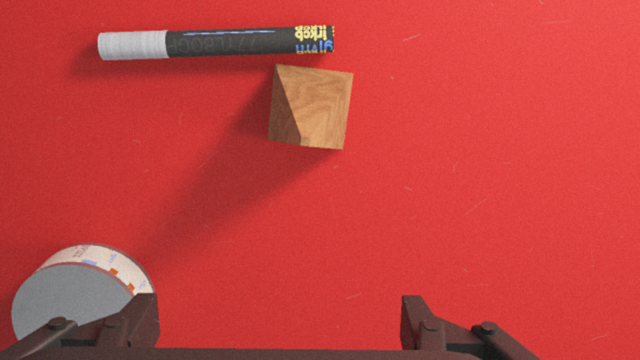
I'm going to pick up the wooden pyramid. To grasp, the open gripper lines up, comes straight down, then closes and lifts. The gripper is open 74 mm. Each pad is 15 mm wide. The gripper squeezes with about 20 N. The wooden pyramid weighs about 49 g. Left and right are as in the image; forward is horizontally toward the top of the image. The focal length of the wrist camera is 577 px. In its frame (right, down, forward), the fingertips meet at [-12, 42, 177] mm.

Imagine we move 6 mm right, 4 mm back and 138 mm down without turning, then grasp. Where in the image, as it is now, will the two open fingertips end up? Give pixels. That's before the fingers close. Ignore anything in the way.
[240, 185] and [378, 186]

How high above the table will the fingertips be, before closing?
72 mm

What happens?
The fingers miss it, and close on air.

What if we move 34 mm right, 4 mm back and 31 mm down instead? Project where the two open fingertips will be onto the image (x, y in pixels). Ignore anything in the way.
[277, 278] and [483, 280]

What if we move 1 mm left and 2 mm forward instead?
[156, 308] and [399, 310]

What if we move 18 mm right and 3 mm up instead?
[217, 319] and [463, 322]
